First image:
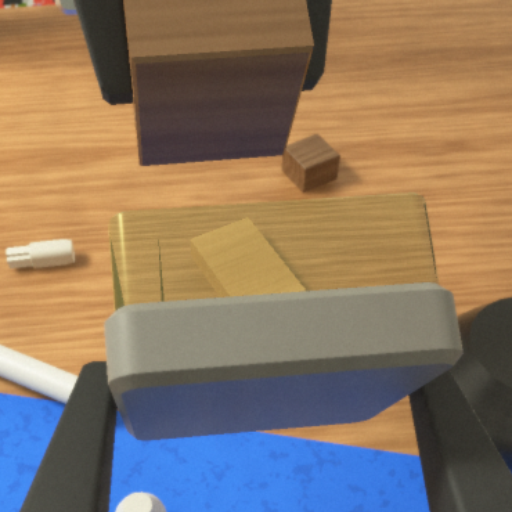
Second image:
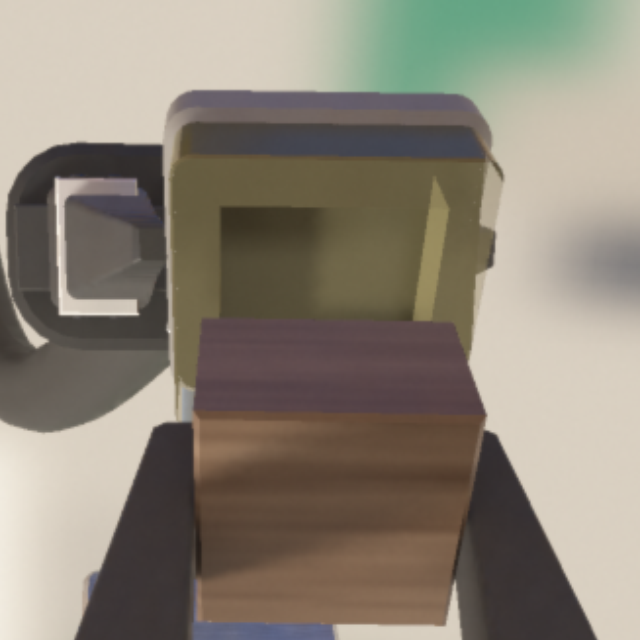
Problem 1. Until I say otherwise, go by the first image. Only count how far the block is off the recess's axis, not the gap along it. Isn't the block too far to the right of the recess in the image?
No

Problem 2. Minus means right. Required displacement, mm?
-3 mm

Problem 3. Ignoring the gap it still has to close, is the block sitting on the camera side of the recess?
Yes

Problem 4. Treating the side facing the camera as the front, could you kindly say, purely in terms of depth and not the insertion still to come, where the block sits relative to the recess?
In front of it

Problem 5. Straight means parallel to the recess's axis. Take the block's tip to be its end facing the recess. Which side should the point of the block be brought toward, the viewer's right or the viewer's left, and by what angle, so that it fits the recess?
The viewer's left, 2°

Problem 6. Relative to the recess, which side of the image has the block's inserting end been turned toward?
Right

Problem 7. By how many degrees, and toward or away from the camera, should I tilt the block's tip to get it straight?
2 degrees, away from the camera.

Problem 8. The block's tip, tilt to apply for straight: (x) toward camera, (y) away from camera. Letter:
y

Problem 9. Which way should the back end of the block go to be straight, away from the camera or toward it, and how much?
Toward the camera, 2 degrees.
